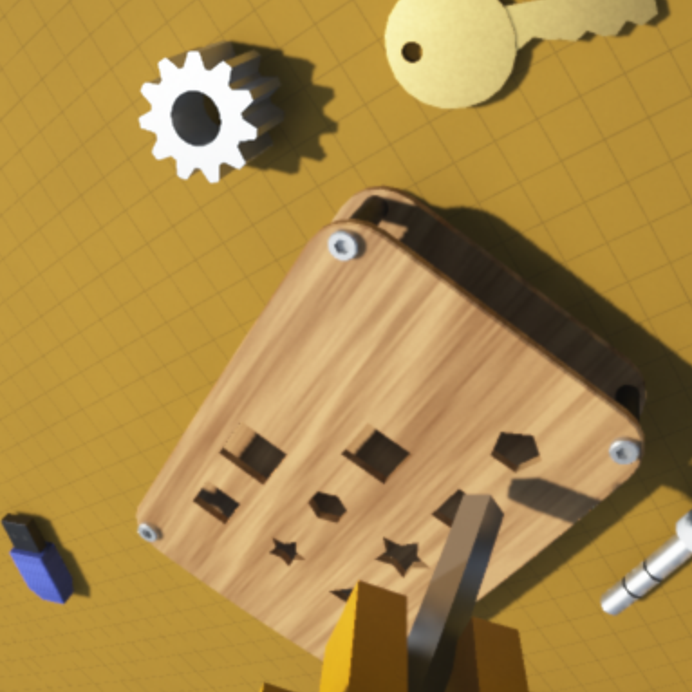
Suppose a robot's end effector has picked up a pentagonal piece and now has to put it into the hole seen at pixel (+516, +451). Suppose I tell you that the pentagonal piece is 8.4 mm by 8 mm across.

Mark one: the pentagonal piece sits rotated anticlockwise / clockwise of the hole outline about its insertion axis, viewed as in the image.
anticlockwise

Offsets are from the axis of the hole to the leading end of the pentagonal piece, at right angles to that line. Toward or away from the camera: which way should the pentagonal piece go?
Toward the camera

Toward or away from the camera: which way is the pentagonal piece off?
Away from the camera

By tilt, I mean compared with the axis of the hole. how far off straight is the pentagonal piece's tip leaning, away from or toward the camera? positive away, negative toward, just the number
-4.2°

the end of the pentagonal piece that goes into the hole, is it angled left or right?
right

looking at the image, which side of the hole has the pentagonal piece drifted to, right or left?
left
